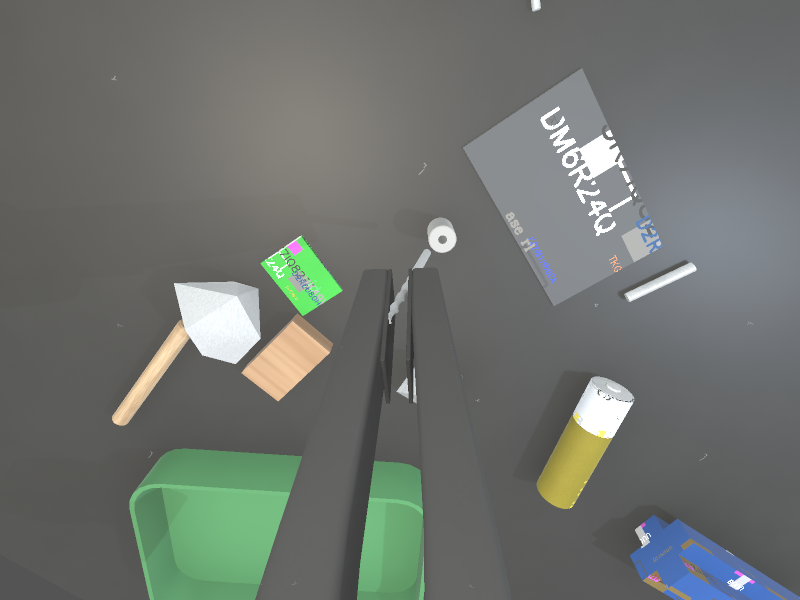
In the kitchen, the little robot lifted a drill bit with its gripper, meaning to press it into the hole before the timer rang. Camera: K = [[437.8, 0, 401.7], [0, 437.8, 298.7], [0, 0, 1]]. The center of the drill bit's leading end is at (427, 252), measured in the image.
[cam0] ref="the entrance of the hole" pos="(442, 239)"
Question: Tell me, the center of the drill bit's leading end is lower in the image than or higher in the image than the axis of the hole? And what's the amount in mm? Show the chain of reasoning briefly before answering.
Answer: Leading end at (427, 252), hole at (442, 239)
Gap along the axis ≈ 6.8 mm
Pushed straight in, it lands at (426, 248)
Its miss has a component of 8.6 px down in the image
Scale that way ≈ 2.34 px/mm
Offset = 8.6 / 2.34 = 3.7 mm
Final answer: lower, 3.7 mm
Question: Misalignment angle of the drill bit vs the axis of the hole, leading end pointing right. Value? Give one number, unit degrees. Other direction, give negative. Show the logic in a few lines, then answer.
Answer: Leading end at (427, 252)
50 mm back along its center line: (394, 309)
If it were straight, that would be at (432, 297)
The difference has a component of 37.8 px left
At about 3.31 px/mm, that's 37.8 / 3.31 = 11.4 mm
Its tail end leans asin(11.4 / 50) = 13° that way, so its leading end points right
Final answer: 13
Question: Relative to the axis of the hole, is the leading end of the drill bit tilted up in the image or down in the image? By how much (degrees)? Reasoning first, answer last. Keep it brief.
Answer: Leading end at (427, 252)
50 mm back along its center line: (394, 309)
If it were straight, that would be at (432, 297)
The difference has a component of 13.6 px down in the image
At about 3.07 px/mm, that's 13.6 / 3.07 = 4.4 mm
Its tail end leans asin(4.4 / 50) = 5° that way, so its leading end points up in the image
Final answer: up, 5°
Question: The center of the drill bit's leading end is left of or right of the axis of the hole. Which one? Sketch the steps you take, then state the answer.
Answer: Leading end at (427, 252), hole at (442, 239)
Gap along the axis ≈ 6.8 mm
Pushed straight in, it lands at (426, 248)
Its miss has a component of 15.6 px left
Scale that way ≈ 2.4 px/mm
Offset = 15.6 / 2.4 = 6.5 mm
Final answer: left
